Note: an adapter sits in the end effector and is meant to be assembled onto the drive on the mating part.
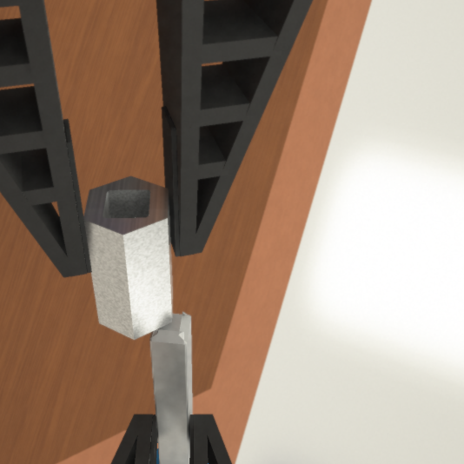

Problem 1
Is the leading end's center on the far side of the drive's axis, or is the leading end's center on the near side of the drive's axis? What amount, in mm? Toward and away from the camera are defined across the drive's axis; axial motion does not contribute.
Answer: Far side, 4 mm
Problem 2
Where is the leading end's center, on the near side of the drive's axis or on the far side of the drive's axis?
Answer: Far side
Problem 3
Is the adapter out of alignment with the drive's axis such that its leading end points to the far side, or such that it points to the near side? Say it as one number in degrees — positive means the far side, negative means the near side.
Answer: 0
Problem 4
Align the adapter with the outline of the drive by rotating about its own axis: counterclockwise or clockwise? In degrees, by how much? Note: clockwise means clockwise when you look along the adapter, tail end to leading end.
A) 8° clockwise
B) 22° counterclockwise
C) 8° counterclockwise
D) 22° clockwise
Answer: A
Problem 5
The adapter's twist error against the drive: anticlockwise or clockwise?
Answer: The twist error is anticlockwise.
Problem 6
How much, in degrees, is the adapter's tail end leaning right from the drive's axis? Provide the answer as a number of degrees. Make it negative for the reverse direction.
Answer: 0
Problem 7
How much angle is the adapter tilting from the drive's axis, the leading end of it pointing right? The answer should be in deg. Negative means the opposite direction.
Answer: 0
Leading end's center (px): [137, 307]
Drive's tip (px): [170, 322]
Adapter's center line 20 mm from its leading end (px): [128, 219]
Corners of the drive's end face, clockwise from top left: [157, 309], [187, 311], [183, 335], [152, 333]
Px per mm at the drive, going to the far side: 4.7
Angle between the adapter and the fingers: 0°
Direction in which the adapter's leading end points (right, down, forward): [0.01, 0.81, 0.58]
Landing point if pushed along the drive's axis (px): [137, 308]
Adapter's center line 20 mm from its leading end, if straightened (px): [128, 219]
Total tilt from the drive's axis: 0°
